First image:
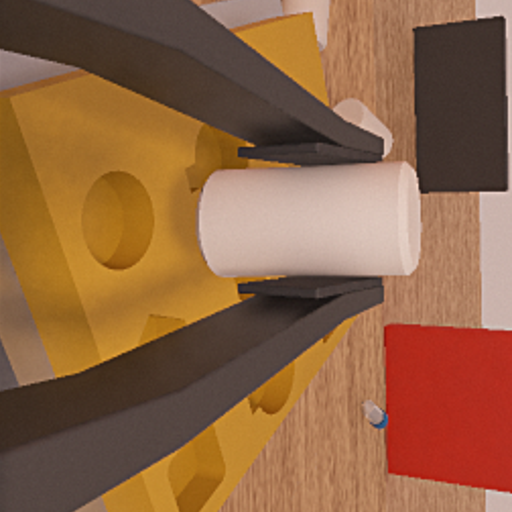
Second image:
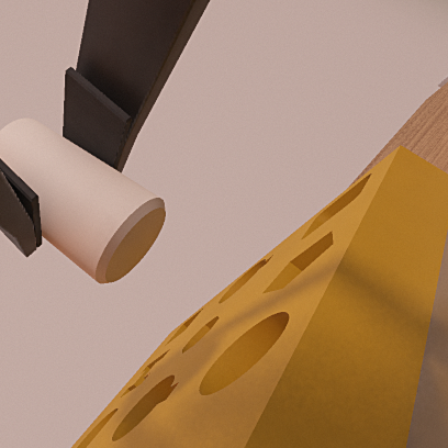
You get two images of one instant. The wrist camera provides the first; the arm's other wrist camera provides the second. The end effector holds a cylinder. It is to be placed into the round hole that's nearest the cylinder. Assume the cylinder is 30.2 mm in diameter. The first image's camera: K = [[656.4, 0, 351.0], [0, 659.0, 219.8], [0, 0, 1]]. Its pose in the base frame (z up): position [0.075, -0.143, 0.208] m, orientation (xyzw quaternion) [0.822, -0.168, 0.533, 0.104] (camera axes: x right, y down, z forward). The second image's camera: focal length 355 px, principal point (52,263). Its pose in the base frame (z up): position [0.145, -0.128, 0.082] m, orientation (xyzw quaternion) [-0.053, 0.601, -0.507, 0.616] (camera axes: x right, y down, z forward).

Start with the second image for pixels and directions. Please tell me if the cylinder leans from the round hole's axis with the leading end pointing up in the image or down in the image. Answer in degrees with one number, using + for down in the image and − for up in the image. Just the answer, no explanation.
-5
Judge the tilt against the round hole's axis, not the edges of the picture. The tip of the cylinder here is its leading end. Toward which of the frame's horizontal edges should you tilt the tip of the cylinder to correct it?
Toward the bottom edge
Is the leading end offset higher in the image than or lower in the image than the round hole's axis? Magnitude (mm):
Higher, 2.7 mm
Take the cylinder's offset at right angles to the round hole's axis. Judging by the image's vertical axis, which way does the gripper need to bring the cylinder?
Down
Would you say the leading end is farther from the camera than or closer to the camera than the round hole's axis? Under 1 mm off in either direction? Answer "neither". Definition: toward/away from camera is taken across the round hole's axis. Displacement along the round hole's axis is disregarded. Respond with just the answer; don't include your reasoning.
Closer
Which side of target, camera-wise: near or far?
Near.
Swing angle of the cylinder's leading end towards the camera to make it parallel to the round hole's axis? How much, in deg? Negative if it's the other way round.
-10
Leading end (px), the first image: (216,223)
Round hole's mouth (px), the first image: (120,220)
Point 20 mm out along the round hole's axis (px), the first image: (171,220)
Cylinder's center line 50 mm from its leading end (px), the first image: (390,218)
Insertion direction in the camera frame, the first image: [-0.91, 0.01, 0.41]
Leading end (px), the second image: (136,246)
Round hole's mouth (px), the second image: (241,353)
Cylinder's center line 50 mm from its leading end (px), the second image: (24,166)
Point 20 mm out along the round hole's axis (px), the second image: (182,300)
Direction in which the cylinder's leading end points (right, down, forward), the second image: [0.68, 0.59, -0.44]
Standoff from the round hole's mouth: 39.8 mm
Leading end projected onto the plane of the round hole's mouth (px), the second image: (251,348)
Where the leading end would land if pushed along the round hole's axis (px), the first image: (110,224)
